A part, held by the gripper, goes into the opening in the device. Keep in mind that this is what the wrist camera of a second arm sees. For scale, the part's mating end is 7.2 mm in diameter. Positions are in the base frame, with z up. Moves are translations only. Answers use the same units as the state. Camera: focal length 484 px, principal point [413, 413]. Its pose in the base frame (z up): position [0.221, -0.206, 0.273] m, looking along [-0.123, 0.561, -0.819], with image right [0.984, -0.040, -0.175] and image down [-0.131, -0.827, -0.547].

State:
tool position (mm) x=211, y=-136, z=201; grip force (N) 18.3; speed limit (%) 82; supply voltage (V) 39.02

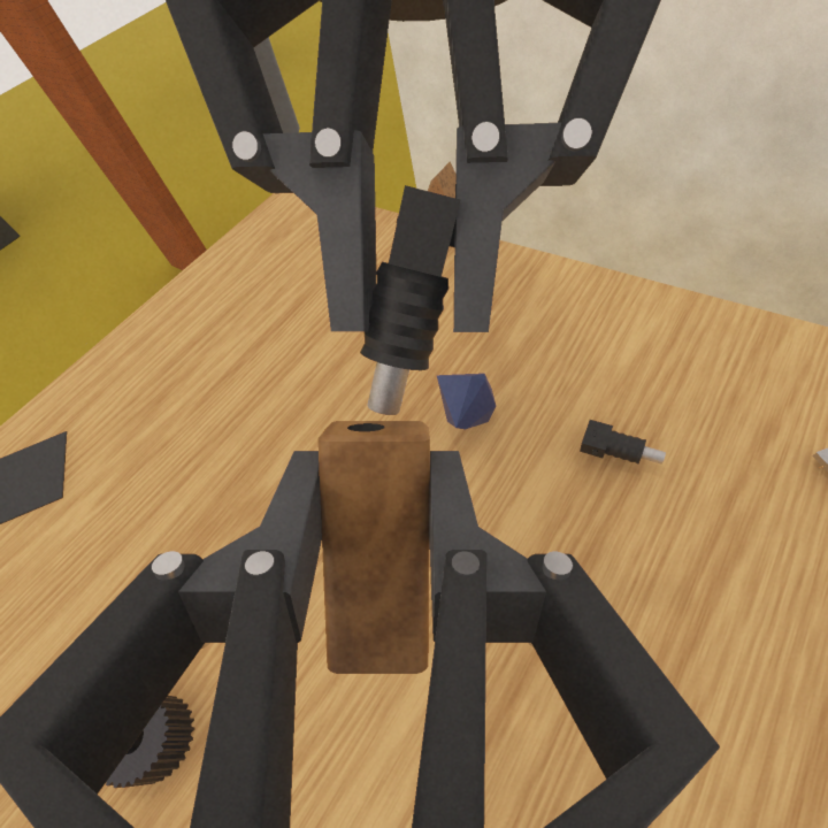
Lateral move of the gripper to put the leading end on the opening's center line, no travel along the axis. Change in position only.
x=-4, y=0, z=1

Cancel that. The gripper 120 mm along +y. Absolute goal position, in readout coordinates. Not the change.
x=211, y=-16, z=201
